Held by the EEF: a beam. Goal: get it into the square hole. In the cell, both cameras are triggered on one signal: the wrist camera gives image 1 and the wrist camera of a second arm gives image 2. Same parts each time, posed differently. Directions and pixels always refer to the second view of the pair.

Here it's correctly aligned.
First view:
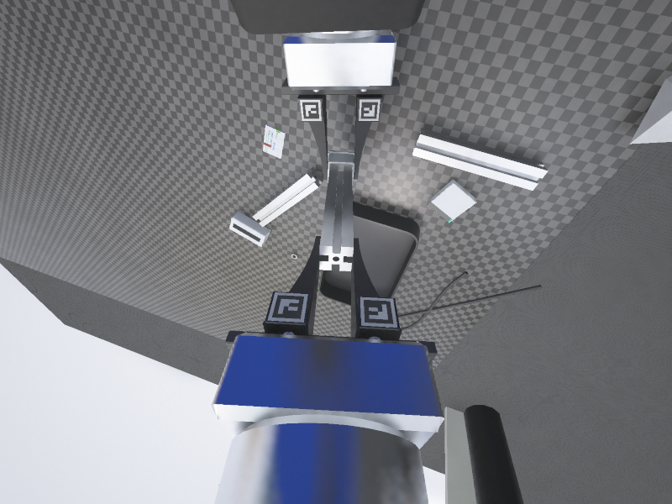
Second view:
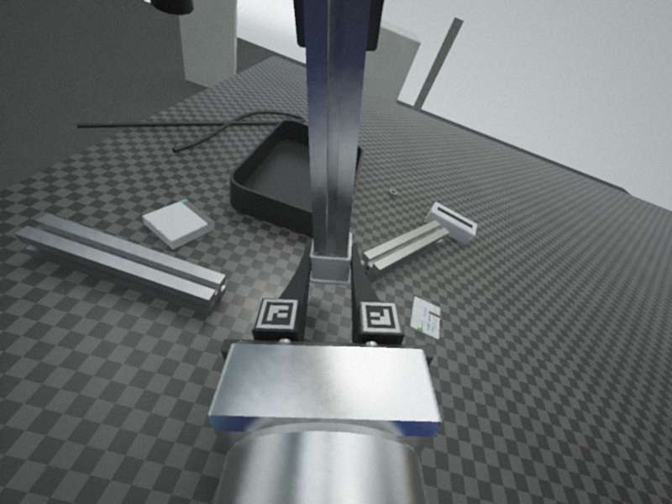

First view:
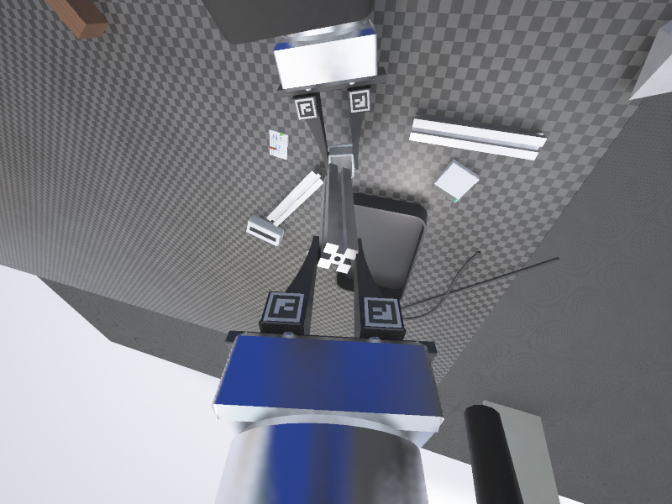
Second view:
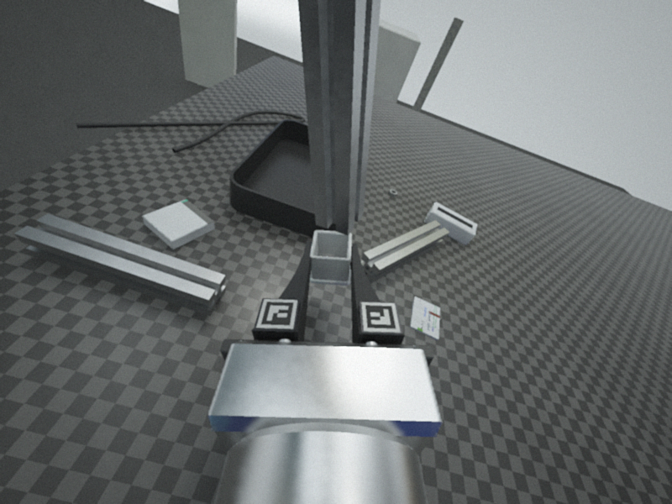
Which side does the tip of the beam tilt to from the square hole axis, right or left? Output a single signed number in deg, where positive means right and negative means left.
2
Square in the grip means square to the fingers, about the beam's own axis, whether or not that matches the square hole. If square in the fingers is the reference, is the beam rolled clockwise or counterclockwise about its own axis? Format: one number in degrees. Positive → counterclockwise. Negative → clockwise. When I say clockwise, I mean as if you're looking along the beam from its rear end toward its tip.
-17
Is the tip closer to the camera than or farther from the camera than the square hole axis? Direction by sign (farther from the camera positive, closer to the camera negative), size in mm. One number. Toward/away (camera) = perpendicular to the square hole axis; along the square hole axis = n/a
-0.2
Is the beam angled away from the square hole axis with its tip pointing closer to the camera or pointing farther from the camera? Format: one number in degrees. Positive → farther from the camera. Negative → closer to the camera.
0
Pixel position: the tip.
(340, 219)

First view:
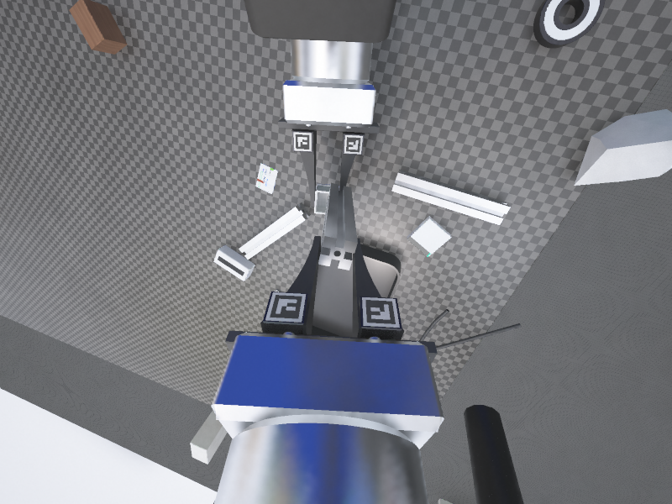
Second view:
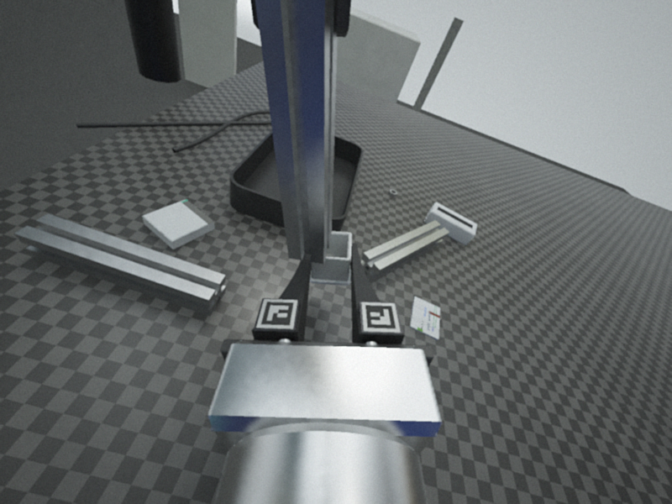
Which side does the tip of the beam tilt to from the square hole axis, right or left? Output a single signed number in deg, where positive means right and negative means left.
0
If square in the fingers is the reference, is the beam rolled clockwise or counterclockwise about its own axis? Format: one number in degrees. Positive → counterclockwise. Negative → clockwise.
-10
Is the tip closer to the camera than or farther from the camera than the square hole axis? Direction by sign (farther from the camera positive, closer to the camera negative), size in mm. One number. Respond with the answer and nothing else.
-10.5
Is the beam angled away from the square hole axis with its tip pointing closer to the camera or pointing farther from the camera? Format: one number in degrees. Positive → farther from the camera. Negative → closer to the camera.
-2
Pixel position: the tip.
(310, 248)

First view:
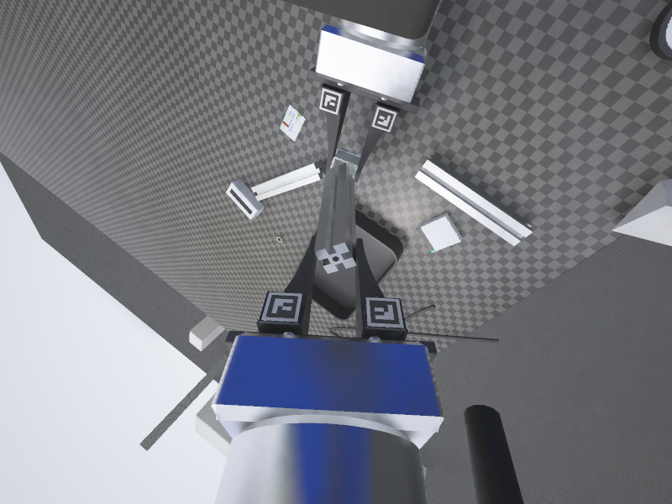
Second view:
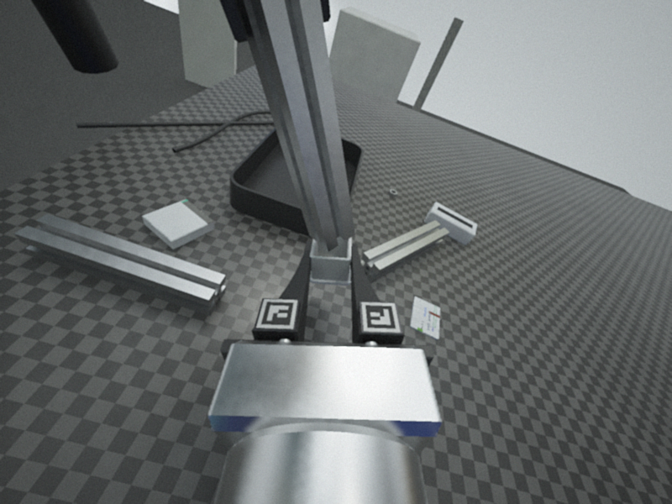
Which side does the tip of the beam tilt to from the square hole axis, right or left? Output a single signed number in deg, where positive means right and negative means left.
11
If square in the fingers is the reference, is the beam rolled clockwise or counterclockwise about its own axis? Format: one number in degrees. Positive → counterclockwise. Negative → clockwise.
26
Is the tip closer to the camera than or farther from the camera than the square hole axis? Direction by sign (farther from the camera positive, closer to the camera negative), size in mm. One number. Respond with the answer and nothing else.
-0.2
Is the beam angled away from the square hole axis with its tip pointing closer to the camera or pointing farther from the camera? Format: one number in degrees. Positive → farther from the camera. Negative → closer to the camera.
0
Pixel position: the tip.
(332, 235)

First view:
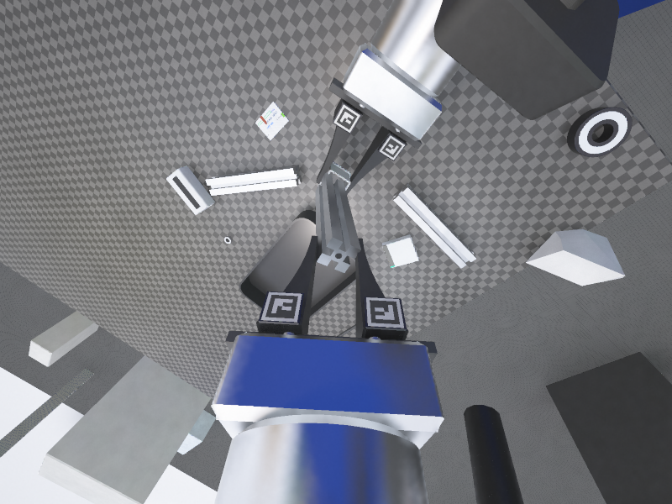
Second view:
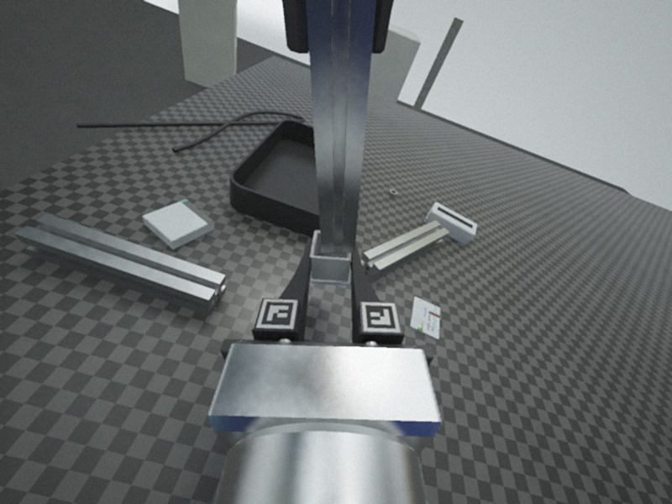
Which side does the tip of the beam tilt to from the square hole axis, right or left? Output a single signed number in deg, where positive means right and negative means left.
2
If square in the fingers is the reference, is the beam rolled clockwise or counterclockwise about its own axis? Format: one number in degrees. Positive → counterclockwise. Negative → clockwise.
-27
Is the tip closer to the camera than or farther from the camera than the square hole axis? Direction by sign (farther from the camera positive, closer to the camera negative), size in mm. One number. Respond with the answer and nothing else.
2.1
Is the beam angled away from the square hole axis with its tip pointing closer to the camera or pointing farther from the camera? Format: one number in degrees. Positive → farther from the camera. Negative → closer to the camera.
3
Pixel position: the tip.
(338, 240)

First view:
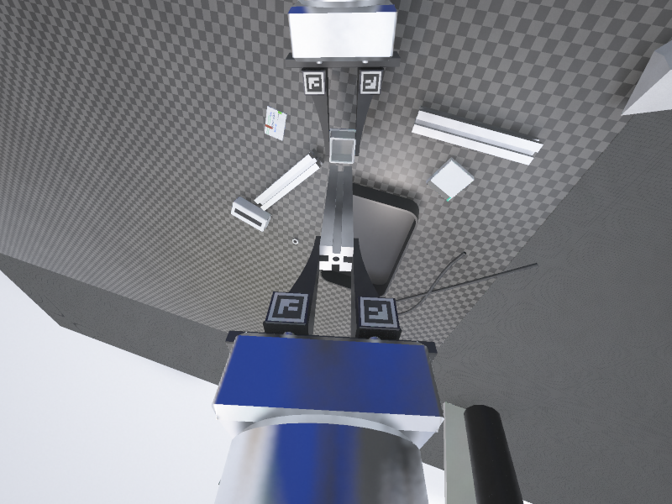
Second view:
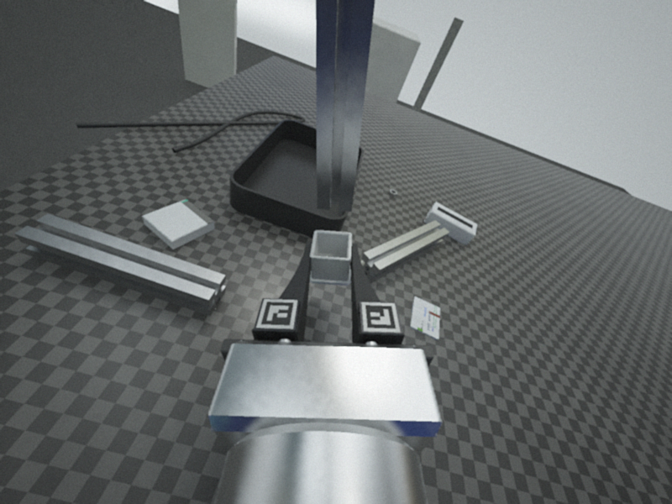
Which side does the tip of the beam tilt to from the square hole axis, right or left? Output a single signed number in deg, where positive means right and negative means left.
-1
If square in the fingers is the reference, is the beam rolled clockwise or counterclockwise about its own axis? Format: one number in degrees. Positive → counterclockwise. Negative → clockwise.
0
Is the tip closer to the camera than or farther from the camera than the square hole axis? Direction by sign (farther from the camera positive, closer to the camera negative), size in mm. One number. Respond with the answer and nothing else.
14.5
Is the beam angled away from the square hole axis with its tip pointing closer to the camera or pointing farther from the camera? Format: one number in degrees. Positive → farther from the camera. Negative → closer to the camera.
0
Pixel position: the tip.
(335, 200)
